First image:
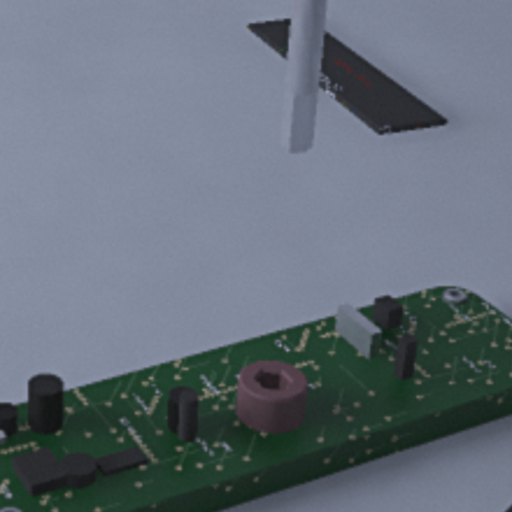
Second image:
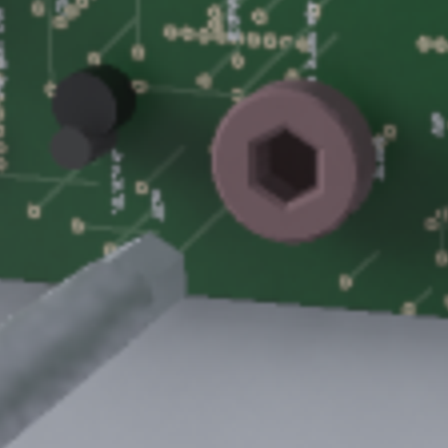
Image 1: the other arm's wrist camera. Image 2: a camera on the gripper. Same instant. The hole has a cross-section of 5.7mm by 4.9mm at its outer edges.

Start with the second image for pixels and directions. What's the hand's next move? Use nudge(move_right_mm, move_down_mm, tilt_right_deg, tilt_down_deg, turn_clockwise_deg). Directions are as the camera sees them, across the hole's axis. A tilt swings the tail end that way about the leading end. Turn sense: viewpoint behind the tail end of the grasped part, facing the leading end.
nudge(-0.2, 0.0, 0, 0, 0)
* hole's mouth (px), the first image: (273, 378)
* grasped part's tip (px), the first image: (296, 147)
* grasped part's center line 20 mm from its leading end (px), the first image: (307, 26)
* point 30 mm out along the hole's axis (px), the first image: (287, 226)
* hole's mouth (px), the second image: (285, 167)
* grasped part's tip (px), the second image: (152, 271)
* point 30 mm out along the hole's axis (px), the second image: (198, 233)
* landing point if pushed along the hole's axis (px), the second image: (288, 167)
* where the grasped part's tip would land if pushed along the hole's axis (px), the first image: (274, 378)
